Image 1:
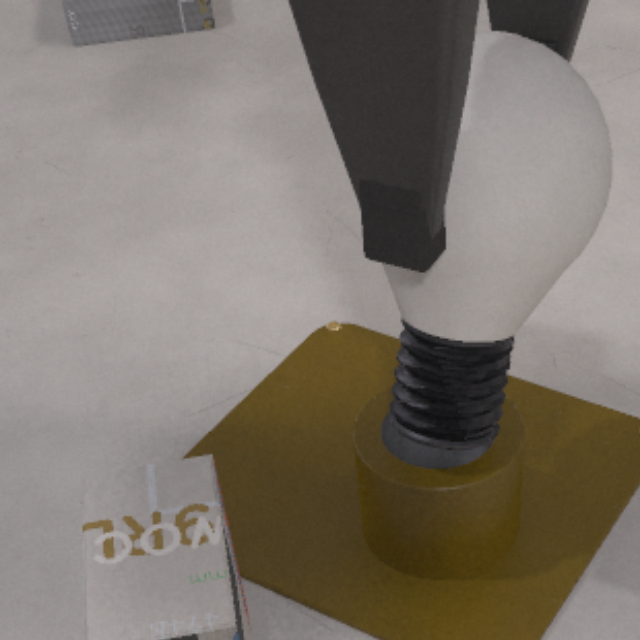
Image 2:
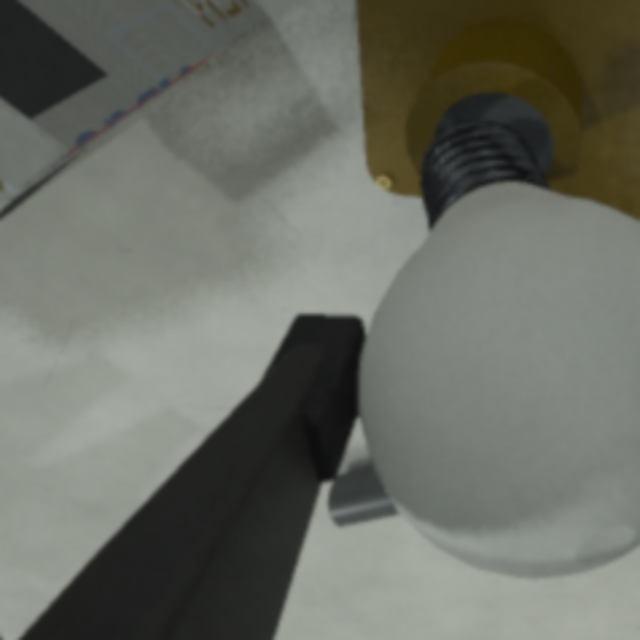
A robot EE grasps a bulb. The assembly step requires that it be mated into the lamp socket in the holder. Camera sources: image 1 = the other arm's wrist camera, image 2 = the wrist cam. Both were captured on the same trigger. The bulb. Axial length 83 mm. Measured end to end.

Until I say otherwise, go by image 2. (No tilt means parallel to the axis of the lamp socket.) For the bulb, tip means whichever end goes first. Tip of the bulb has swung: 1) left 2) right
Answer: 1
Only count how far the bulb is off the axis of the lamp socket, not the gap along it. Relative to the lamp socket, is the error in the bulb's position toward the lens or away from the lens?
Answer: Away from the lens
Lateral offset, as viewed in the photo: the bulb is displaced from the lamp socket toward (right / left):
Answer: Left
